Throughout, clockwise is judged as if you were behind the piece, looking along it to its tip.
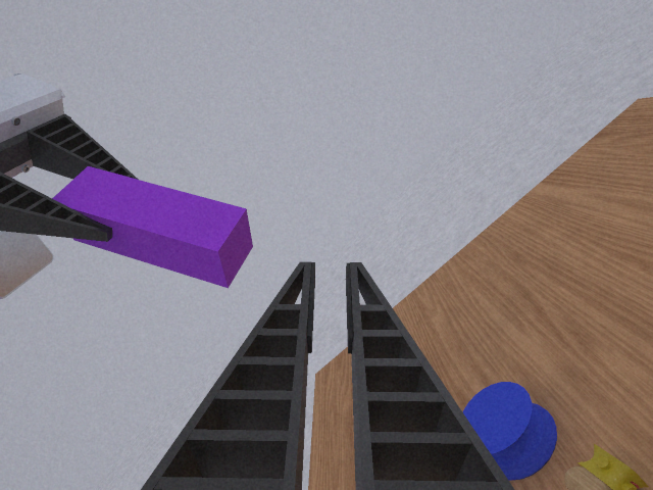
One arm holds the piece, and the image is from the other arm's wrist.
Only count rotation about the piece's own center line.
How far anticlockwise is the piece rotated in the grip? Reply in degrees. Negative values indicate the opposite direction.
-12
